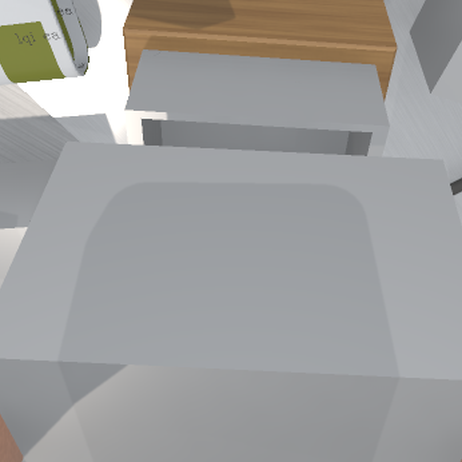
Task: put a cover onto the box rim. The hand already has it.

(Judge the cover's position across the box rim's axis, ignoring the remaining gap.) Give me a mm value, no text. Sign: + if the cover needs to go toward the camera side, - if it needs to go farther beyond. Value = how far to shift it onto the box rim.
-6
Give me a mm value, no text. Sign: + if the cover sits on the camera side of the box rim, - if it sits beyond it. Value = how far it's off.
6
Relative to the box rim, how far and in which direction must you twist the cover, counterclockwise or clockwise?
Twist it 2° clockwise.
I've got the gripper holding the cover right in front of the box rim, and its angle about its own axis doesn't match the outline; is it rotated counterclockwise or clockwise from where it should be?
It's rotated 2° counterclockwise from where it should be.
